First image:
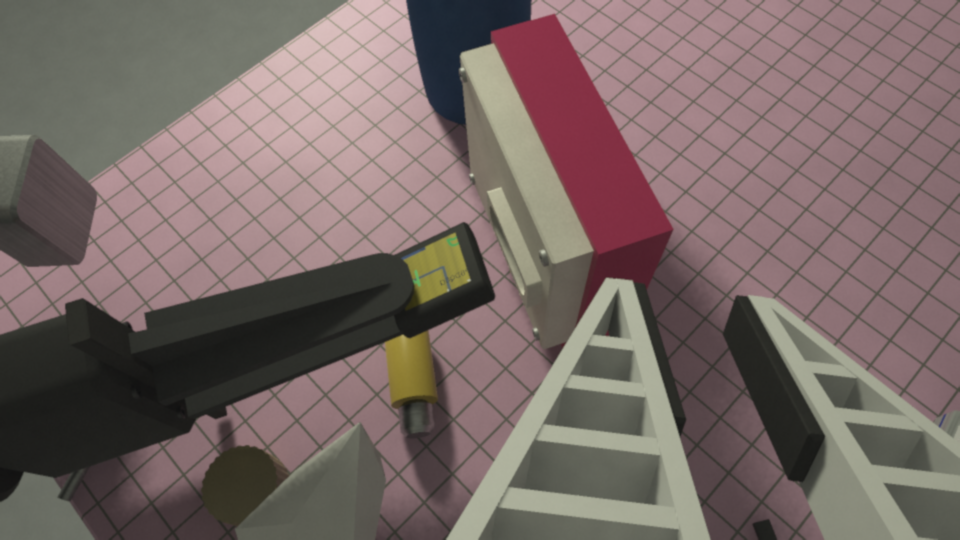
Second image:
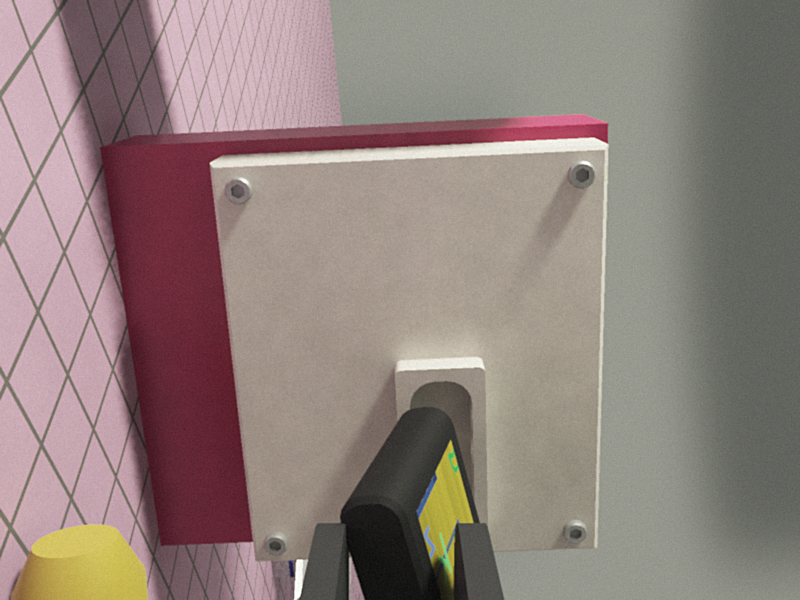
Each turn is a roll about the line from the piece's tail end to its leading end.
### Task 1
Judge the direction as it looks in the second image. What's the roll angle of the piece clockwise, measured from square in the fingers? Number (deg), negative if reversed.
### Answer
-16
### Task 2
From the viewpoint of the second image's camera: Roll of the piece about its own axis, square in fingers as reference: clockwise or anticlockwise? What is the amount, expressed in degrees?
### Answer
Anticlockwise, 16 deg
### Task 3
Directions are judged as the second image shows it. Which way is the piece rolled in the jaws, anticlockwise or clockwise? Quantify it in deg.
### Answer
Anticlockwise, 16 deg
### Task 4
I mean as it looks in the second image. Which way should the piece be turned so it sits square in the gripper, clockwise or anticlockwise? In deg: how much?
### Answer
Clockwise, 16 deg
